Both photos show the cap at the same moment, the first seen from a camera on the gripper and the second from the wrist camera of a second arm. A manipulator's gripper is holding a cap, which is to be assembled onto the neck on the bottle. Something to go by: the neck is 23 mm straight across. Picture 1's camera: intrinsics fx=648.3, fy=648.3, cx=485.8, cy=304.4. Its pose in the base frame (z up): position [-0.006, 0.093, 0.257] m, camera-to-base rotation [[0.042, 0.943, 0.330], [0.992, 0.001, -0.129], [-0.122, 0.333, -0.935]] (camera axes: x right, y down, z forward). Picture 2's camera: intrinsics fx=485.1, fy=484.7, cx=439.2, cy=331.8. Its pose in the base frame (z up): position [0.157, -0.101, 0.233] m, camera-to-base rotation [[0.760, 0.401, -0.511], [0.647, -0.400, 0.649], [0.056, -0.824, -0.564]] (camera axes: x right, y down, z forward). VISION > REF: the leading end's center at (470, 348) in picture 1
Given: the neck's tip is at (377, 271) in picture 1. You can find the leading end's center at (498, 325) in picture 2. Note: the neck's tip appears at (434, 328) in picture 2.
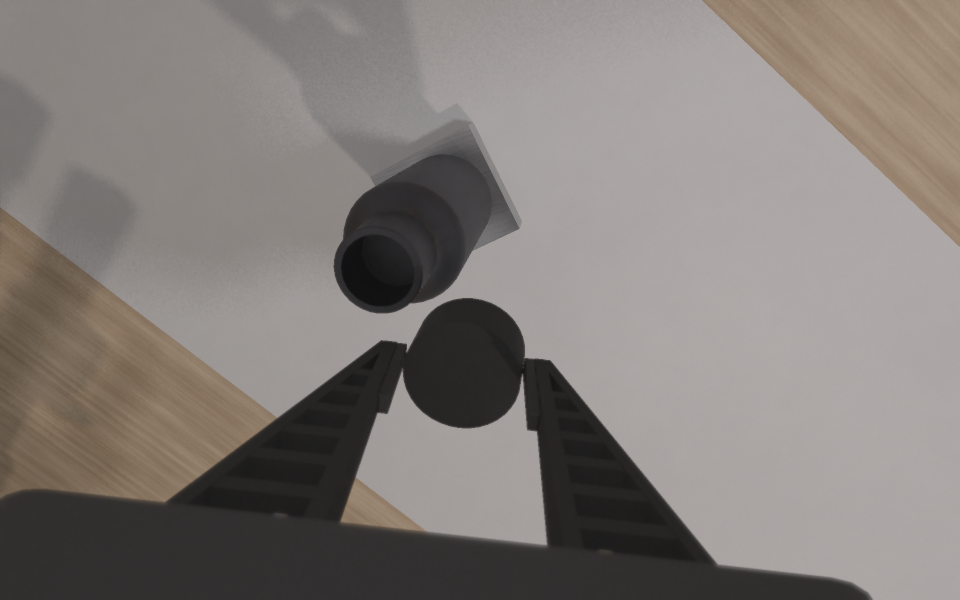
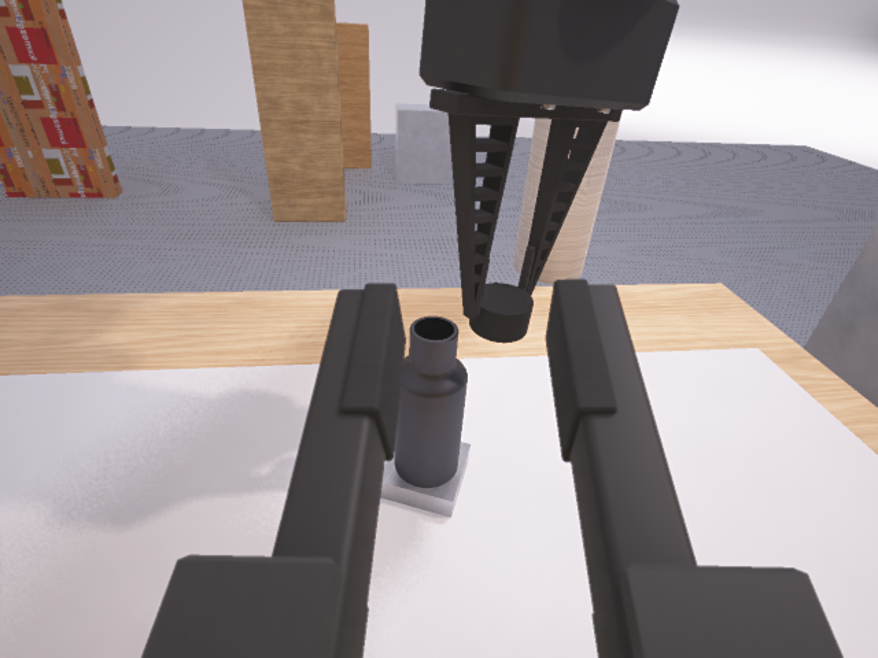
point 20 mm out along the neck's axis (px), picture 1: (352, 297)
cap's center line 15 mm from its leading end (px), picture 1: (461, 376)
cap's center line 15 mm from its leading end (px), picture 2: (503, 298)
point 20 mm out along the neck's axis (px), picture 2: (436, 291)
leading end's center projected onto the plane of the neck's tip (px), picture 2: (497, 326)
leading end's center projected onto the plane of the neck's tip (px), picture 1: (471, 347)
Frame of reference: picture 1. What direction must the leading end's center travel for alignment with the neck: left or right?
left
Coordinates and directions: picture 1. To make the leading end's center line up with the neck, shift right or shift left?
left
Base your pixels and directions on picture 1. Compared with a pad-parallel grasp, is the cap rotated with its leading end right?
yes
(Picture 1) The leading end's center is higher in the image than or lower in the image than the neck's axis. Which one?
lower
